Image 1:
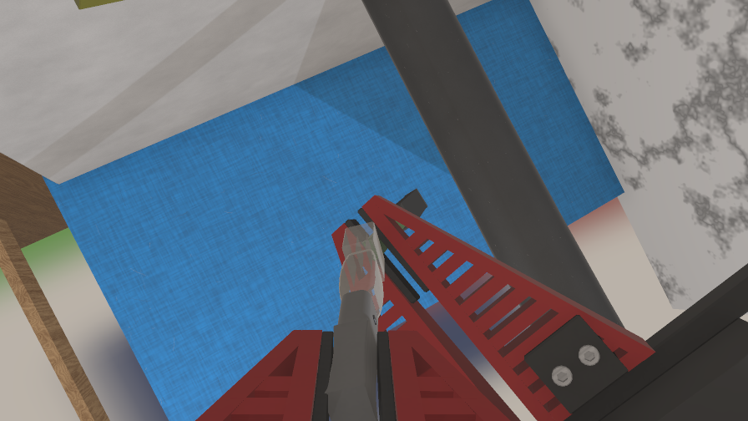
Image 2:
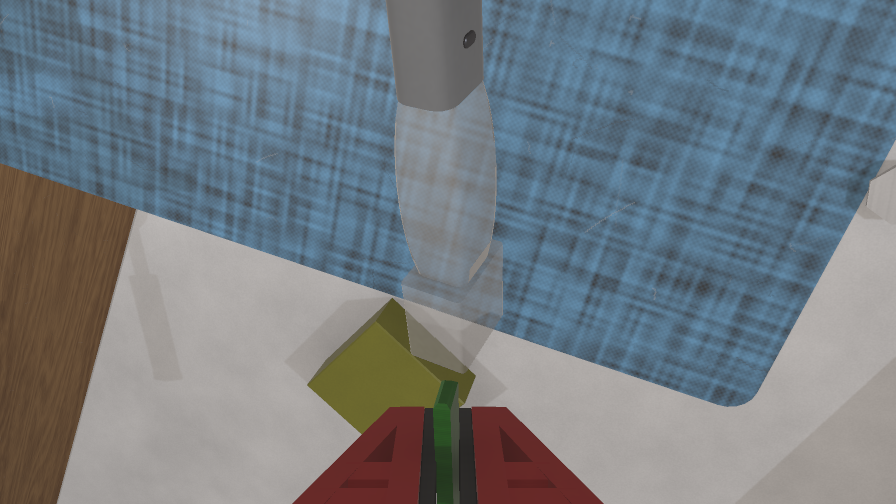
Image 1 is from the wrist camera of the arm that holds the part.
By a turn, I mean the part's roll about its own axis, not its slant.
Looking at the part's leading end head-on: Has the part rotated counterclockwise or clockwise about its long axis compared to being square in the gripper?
clockwise

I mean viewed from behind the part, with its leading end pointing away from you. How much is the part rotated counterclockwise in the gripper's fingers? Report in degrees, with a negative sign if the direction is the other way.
16

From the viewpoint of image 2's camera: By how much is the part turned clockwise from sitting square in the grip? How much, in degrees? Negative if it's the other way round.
-16
